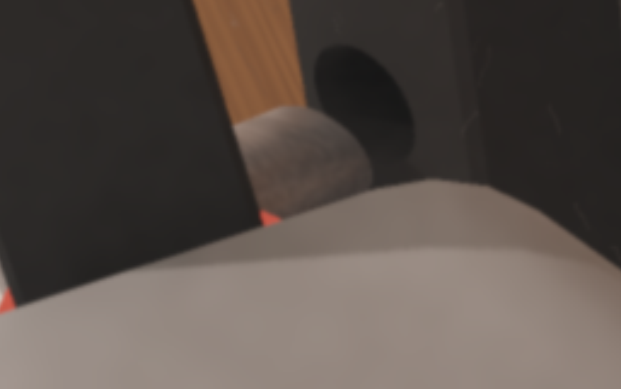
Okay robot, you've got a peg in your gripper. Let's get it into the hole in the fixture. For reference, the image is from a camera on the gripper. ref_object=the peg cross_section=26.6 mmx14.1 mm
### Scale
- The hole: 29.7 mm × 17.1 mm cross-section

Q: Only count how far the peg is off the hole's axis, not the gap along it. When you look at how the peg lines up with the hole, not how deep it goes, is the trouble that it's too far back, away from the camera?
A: Yes

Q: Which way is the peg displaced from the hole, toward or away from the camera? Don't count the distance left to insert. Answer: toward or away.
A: away

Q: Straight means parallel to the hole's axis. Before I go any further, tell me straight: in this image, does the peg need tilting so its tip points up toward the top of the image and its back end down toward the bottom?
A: No

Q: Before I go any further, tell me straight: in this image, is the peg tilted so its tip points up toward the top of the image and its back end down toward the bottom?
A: Yes

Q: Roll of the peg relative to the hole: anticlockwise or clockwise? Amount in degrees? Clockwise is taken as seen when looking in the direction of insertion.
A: Anticlockwise, 2.2°

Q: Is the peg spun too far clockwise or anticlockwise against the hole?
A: anticlockwise

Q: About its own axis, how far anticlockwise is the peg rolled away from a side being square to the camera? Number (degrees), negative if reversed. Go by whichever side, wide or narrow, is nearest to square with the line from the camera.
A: -20.7

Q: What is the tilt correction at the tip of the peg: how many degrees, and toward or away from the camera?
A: 7.5° toward the camera
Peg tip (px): [314, 152]
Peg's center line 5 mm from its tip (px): [285, 164]
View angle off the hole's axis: 66.0°
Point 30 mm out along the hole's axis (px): [164, 157]
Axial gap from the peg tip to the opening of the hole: 8 mm
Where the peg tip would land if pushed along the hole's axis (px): [366, 137]
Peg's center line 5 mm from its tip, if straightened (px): [282, 161]
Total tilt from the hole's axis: 9.7°
